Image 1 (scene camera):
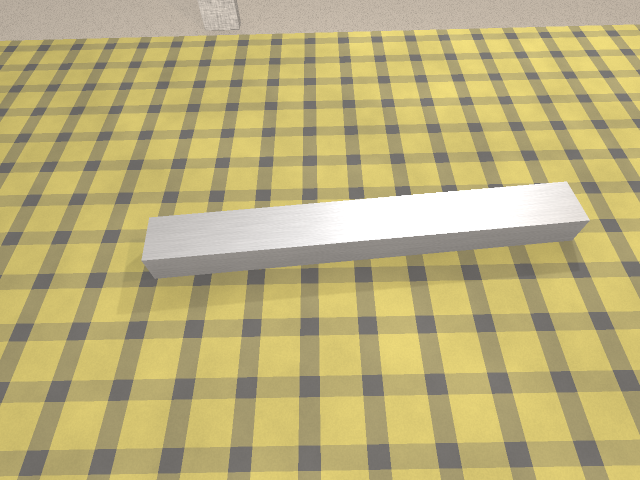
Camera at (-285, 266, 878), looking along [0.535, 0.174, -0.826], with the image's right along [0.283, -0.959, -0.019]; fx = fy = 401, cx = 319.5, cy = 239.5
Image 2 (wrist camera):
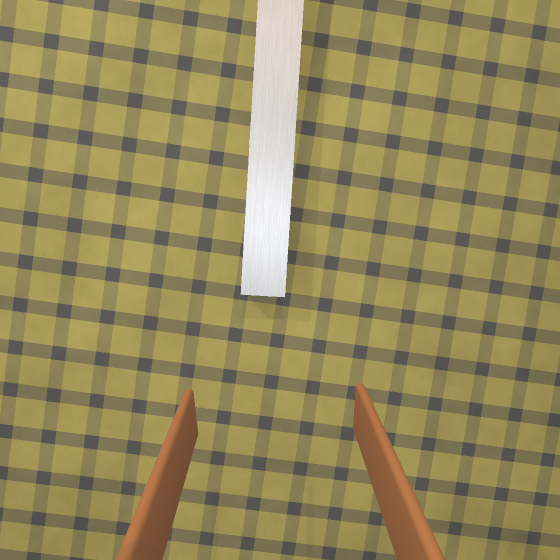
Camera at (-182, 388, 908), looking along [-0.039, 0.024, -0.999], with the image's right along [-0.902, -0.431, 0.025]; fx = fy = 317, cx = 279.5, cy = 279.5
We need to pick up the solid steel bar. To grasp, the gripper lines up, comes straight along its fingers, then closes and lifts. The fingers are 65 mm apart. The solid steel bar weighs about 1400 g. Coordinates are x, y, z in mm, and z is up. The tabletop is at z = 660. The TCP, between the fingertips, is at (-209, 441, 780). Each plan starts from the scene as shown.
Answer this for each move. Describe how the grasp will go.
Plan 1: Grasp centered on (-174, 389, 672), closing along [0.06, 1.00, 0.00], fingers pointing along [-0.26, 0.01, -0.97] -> A finger hits the solid steel bar on the way in.
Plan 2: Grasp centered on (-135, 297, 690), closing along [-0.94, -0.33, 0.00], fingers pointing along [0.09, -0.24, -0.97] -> The fingers miss it, and close on air.
